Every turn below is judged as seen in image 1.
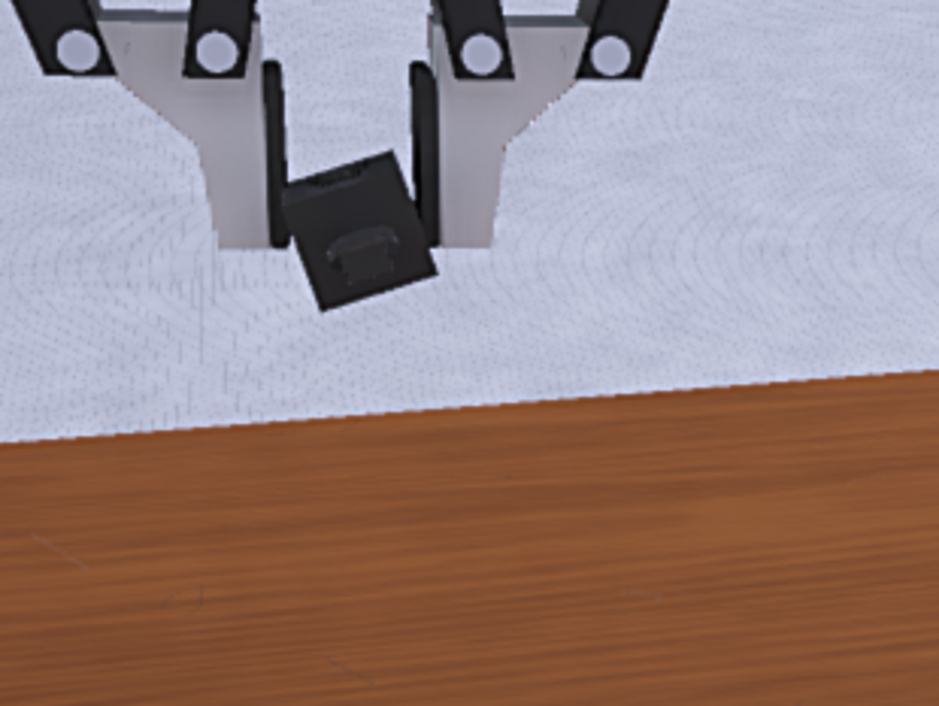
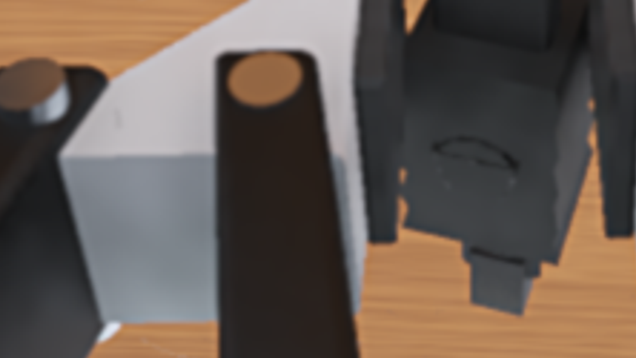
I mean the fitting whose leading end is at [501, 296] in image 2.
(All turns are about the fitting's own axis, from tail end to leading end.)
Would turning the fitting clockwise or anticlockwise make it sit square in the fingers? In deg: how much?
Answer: Clockwise, 18 degrees
